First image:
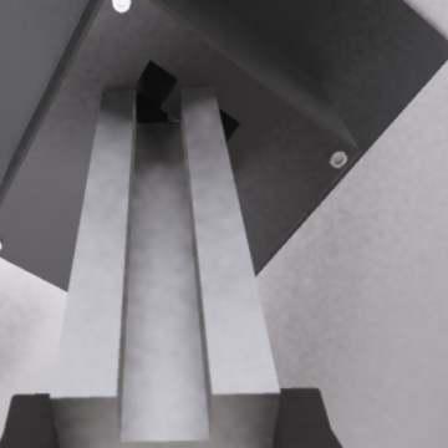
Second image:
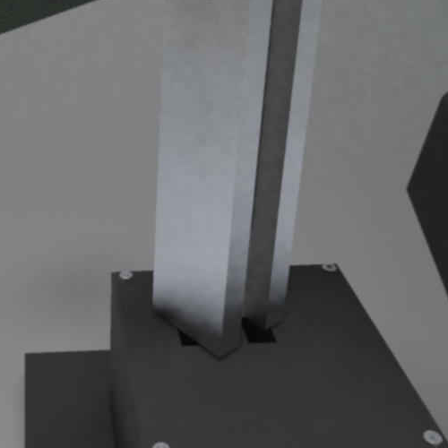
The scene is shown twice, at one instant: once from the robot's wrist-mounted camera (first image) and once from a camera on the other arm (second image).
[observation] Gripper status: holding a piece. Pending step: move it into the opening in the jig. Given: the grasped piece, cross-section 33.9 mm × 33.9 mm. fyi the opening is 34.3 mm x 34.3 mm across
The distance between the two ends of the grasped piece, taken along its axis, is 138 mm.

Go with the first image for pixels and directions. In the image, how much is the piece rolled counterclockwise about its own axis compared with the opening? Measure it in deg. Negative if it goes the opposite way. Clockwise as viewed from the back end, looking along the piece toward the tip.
35
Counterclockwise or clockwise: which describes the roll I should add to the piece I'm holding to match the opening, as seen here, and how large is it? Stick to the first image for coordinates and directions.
Clockwise, 35°.
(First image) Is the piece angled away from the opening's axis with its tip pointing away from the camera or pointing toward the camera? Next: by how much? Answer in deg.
0°
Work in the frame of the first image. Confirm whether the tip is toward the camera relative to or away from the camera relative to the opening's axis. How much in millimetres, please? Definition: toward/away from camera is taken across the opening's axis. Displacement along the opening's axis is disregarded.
0.9 mm away
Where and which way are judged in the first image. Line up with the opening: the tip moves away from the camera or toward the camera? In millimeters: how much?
0.9 mm toward
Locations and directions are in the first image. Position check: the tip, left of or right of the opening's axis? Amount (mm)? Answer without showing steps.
2.2 mm left
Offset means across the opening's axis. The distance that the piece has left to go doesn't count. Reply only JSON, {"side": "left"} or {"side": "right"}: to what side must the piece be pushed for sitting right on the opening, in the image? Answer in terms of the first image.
{"side": "right"}
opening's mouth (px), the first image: (165, 140)
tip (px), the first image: (158, 145)
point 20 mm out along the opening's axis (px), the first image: (166, 165)
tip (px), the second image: (216, 314)
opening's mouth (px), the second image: (218, 314)
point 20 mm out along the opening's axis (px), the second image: (222, 269)
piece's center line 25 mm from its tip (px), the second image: (221, 258)
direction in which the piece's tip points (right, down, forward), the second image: [0.02, 0.91, 0.41]
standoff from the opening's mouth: 1.5 mm
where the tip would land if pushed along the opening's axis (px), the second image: (216, 317)
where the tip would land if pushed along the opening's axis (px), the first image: (158, 143)
